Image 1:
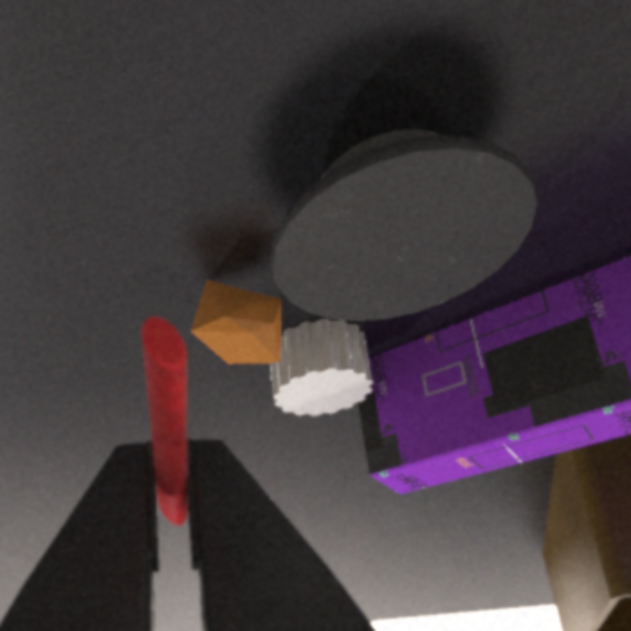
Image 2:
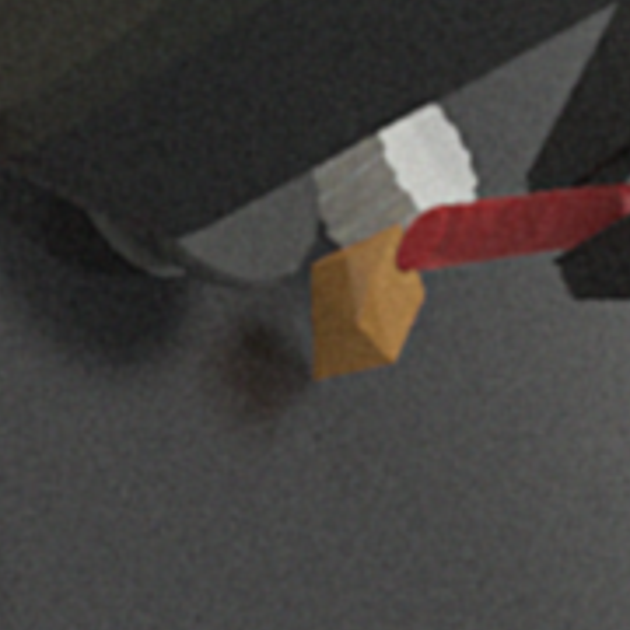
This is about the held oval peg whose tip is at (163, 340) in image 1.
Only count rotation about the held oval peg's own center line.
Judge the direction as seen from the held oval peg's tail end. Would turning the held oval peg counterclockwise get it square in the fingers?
Yes
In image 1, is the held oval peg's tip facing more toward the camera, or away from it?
Toward
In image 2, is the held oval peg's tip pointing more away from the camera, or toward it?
Toward
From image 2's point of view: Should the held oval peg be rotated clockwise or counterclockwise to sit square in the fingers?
Clockwise
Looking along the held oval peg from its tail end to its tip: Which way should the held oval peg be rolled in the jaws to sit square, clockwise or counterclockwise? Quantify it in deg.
Counterclockwise, 21°
